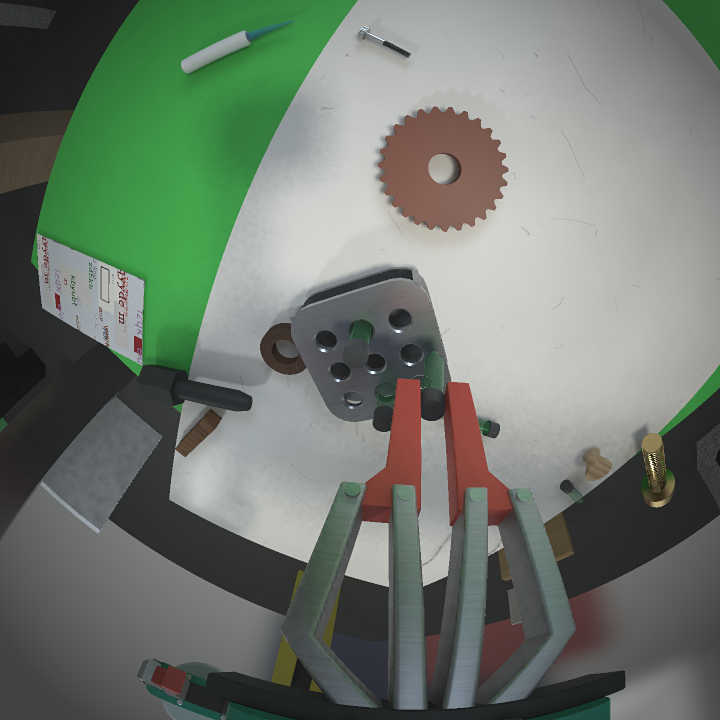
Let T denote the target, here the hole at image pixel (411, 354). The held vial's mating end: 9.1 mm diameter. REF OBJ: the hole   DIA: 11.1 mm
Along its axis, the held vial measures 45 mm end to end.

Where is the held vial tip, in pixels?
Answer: [434, 352]

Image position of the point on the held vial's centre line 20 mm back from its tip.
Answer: [433, 375]

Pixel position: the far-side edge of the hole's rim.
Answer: [412, 363]

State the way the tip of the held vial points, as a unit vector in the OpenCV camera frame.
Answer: [0.21, -0.52, 0.83]

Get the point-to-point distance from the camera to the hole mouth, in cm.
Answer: 16.7 cm

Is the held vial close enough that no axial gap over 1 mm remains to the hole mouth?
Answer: Yes

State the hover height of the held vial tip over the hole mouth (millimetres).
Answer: 0

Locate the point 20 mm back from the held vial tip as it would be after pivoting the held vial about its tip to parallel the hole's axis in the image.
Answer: [437, 375]

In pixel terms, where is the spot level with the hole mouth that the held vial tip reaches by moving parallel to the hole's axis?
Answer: [434, 352]

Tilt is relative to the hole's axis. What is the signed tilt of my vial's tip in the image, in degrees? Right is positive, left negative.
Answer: 5.6°

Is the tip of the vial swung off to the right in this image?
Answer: Yes.

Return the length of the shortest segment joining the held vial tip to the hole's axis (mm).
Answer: 12
